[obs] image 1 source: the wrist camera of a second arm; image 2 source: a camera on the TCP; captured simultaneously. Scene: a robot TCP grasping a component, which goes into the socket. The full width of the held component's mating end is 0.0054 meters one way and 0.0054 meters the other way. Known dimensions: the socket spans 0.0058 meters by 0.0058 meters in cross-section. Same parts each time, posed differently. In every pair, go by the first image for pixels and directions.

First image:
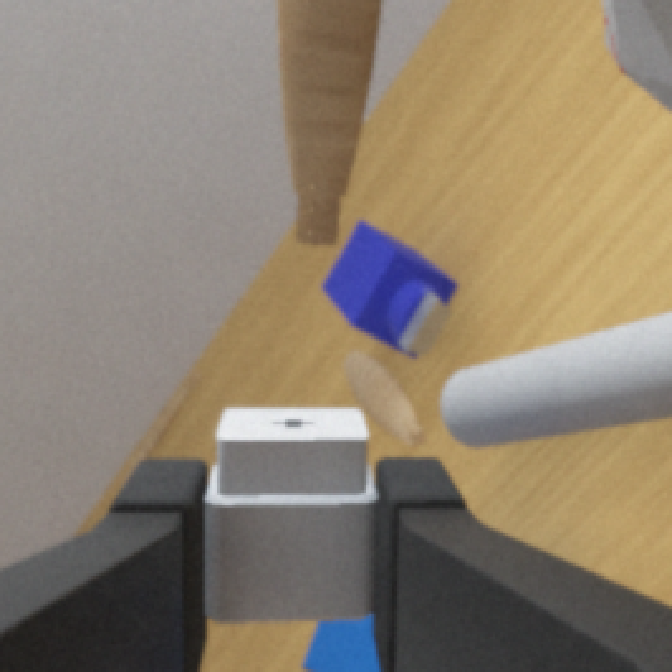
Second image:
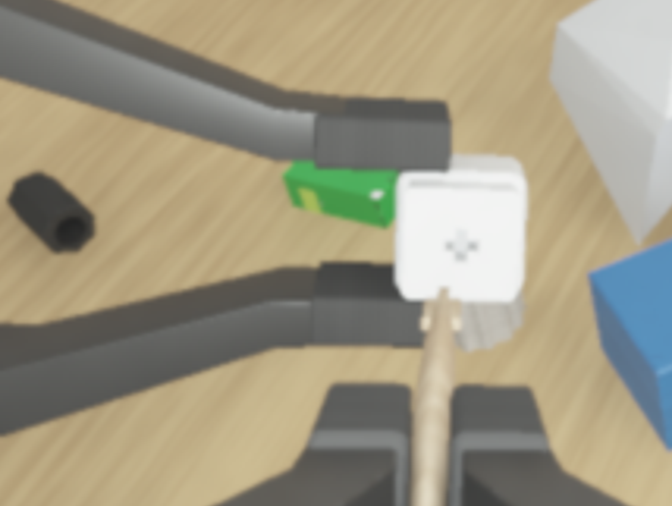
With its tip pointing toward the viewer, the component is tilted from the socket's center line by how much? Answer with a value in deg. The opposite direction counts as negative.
-1

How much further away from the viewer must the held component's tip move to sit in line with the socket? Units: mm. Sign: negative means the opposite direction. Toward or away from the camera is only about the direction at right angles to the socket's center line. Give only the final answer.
2.8

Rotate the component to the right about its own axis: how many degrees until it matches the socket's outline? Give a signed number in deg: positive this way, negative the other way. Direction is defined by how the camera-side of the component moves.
0
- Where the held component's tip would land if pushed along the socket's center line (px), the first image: [313, 427]

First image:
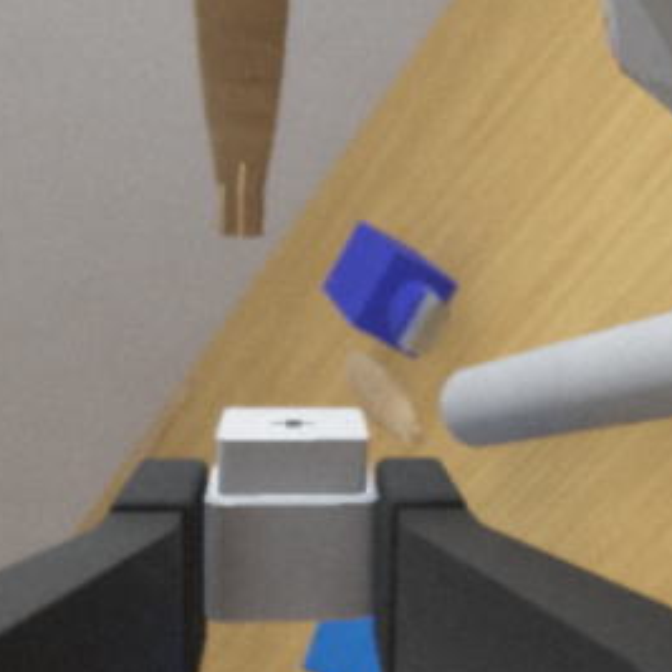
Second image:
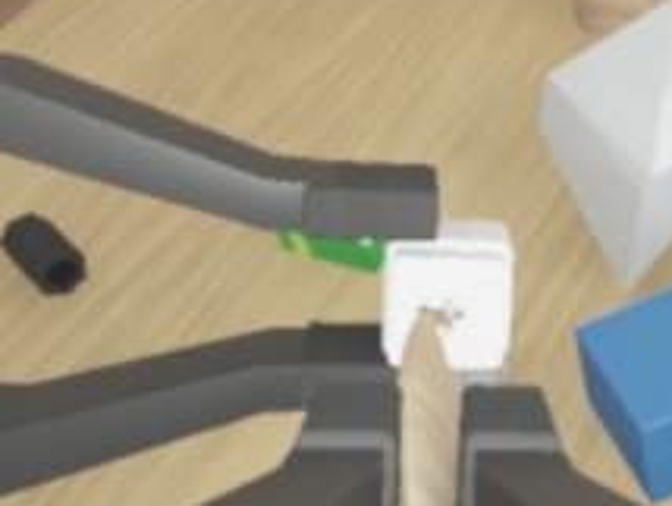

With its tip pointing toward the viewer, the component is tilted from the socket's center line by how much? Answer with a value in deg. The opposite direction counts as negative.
0

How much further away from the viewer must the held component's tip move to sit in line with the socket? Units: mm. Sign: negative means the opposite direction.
2.8

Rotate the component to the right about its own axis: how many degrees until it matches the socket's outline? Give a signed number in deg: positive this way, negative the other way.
-29
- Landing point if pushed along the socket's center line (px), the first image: [240, 428]

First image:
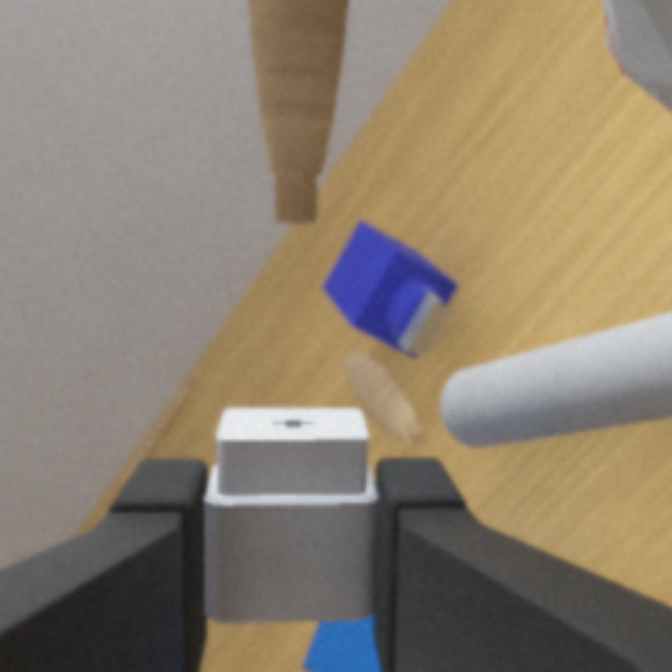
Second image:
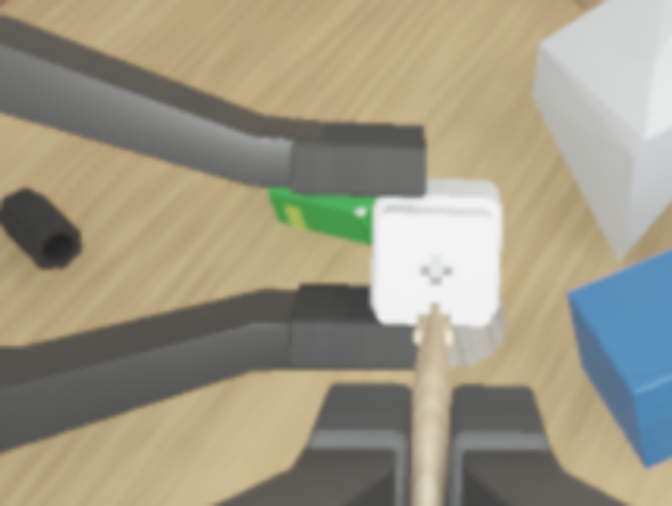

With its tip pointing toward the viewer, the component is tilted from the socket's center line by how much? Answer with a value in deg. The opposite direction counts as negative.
0

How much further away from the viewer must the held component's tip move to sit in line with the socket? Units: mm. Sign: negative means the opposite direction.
0.0

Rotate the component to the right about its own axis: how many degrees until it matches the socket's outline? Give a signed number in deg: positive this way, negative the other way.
0
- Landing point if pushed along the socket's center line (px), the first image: [293, 423]

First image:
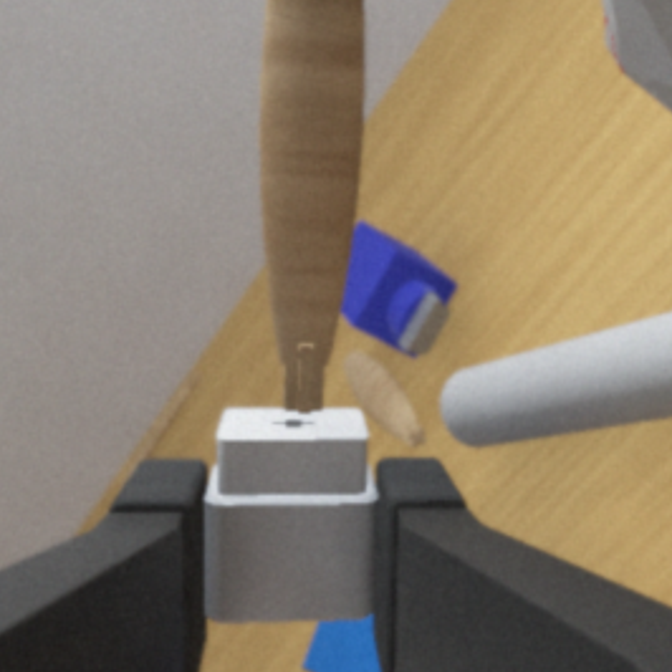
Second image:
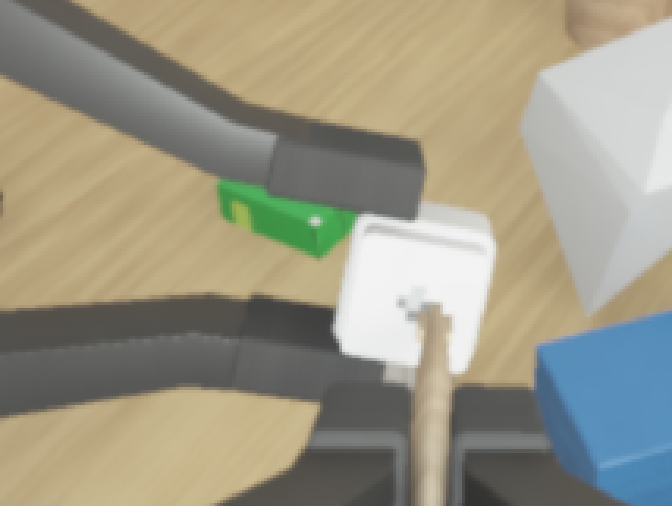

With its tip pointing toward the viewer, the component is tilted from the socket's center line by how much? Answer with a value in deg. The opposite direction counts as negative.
-1

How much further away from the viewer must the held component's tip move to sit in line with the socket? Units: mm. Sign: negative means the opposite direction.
-3.2

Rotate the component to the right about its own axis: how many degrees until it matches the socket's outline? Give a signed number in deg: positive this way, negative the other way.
-5
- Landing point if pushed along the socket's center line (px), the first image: [302, 418]
